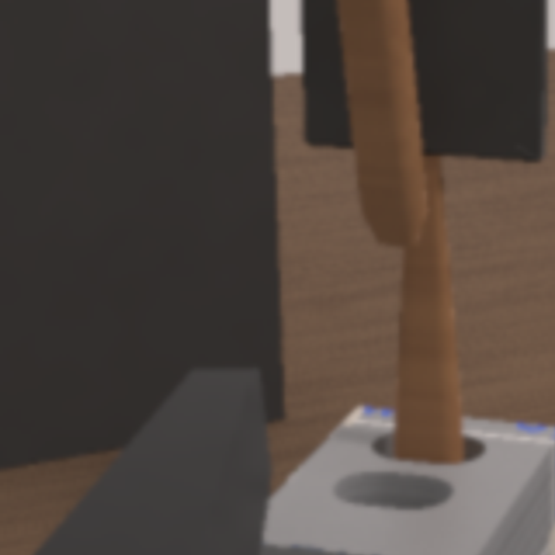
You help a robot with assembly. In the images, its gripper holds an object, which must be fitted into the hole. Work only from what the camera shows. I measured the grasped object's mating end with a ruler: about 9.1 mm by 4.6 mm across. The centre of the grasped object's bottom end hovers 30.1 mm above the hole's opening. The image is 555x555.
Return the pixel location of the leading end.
x=397, y=242
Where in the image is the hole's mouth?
x=393, y=490
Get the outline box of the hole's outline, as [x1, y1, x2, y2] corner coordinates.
[333, 471, 453, 509]
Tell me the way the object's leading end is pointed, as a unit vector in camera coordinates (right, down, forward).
[0.07, 0.96, 0.28]
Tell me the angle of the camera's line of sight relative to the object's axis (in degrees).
75
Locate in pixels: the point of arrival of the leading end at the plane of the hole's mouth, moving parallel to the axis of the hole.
x=401, y=478
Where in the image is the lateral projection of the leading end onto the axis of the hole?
x=388, y=251
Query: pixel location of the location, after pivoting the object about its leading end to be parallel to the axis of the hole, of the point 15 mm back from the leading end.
x=395, y=118
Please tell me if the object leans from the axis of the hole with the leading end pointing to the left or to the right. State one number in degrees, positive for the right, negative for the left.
+5
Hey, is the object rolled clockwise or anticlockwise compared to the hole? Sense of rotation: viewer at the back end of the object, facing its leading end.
Clockwise
